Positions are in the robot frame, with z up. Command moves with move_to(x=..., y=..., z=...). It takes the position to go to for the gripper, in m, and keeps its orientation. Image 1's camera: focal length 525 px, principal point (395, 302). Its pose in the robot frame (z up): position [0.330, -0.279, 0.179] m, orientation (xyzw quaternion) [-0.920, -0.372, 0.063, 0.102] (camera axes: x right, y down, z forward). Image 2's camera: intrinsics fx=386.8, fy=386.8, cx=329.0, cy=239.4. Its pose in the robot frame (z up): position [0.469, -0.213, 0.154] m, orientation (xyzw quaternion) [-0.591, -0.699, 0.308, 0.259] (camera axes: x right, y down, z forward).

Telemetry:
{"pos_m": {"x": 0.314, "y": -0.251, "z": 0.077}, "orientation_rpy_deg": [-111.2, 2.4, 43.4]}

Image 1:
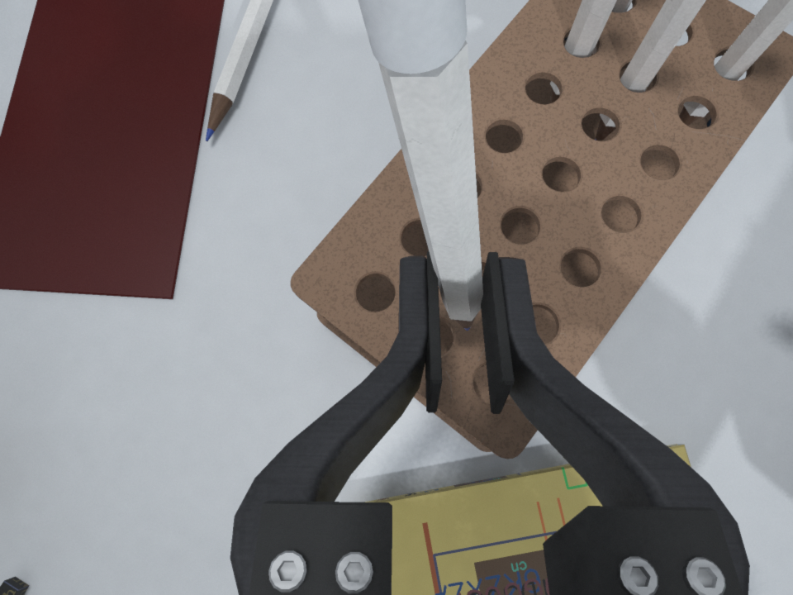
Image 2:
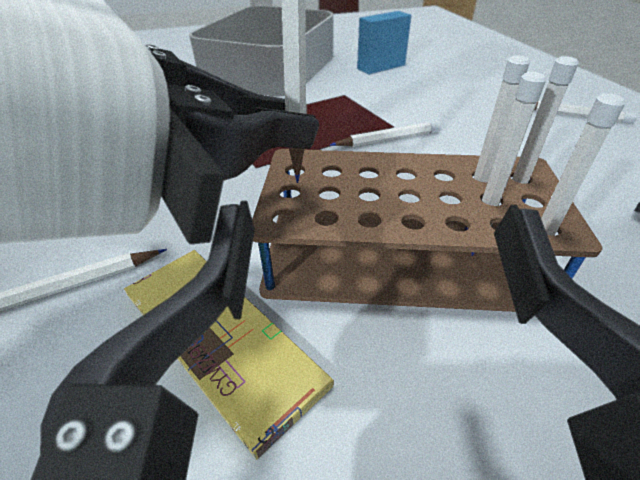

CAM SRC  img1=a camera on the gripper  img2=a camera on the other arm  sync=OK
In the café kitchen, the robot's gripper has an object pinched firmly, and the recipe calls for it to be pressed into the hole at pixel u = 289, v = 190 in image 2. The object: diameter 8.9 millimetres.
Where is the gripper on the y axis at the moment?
-0.251
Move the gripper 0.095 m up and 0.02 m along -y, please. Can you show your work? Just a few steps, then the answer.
Now at {"x": 0.314, "y": -0.251, "z": 0.077}
Move by {"x": 0.000, "y": -0.020, "z": 0.095}
x: 0.314 + 0.000 = 0.314
y: -0.251 - 0.020 = -0.271
z: 0.077 + 0.095 = 0.172
So: move_to(x=0.314, y=-0.271, z=0.172)
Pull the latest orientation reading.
[-111.2, 2.4, 43.4]
